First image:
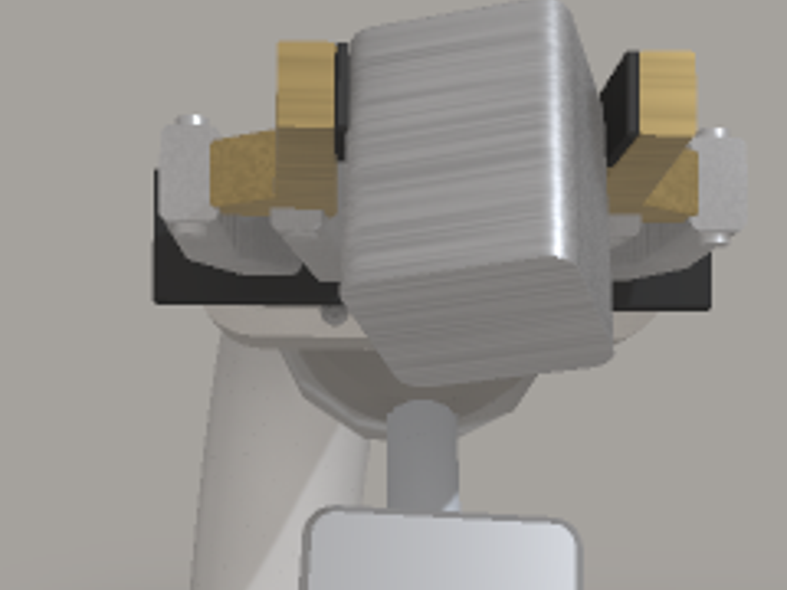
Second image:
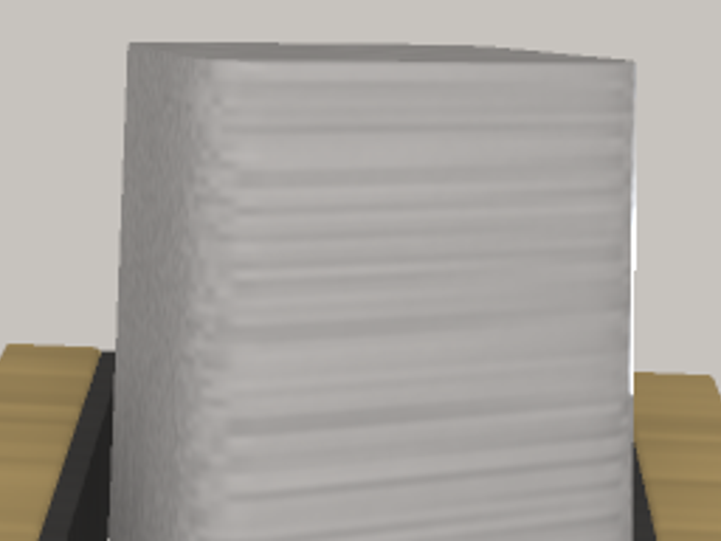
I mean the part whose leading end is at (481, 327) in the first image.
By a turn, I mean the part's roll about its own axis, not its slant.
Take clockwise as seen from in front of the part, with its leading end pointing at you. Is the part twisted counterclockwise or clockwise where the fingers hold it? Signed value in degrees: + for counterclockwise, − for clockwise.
19

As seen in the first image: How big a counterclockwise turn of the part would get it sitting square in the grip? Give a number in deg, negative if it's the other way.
-19
